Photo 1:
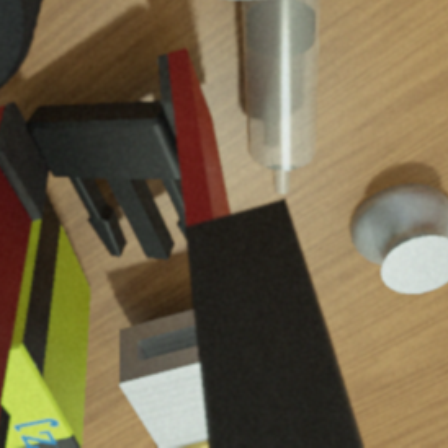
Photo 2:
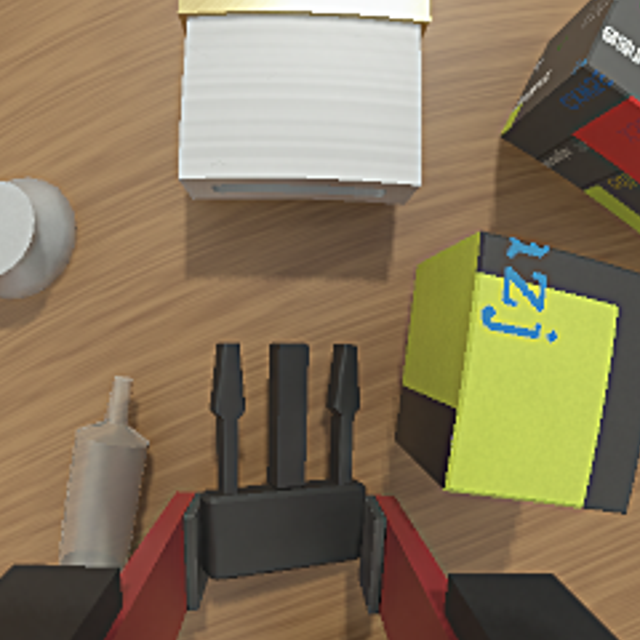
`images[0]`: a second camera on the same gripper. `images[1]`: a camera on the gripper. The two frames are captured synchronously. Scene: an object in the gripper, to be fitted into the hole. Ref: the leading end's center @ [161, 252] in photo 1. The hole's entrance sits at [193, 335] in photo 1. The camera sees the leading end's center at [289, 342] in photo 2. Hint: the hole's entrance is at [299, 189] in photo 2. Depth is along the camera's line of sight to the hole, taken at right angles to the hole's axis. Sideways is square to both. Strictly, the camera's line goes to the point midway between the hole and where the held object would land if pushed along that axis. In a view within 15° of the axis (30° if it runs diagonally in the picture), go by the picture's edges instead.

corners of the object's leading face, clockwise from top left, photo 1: [117, 240], [215, 247], [209, 264], [110, 256]
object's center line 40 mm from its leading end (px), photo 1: [102, 131]
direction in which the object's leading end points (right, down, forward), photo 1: [0.31, 0.81, 0.50]
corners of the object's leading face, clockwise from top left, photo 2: [215, 342], [224, 342], [345, 344], [358, 344]
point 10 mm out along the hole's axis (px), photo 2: [298, 239]
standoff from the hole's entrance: 30 mm
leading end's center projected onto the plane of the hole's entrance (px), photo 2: [292, 192]
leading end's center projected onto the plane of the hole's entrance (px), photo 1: [197, 324]
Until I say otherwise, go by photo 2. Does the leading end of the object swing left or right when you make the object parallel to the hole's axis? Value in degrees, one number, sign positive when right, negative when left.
0.0
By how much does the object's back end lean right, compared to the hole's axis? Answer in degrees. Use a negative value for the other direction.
0.0
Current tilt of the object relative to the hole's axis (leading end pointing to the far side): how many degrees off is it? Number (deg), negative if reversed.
0.0
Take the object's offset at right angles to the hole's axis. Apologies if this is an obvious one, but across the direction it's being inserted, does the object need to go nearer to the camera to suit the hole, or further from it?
nearer
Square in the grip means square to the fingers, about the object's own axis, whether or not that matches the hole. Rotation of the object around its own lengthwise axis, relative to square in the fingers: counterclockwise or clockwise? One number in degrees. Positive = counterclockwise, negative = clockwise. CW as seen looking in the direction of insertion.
-24.0
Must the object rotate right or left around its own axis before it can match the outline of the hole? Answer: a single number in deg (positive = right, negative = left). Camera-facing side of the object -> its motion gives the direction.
-24.0
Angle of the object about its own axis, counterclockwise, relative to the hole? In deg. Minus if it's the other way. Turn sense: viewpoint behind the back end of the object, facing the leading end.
-24.0
